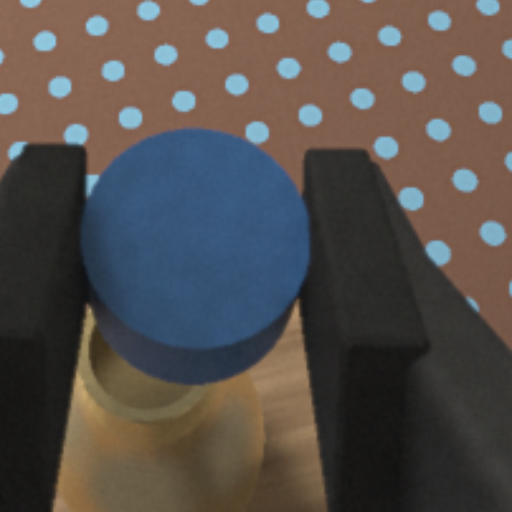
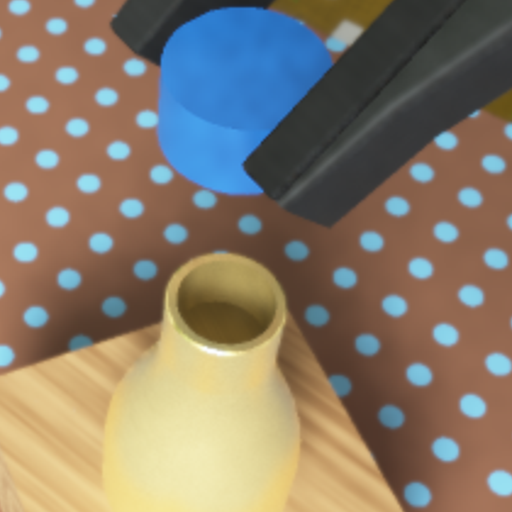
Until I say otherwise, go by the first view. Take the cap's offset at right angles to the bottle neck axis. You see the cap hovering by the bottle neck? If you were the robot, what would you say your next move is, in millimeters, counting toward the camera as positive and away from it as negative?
-2.8 mm
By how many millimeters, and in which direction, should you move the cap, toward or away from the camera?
2.8 mm away from the camera
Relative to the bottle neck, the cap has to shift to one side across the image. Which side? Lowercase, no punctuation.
left
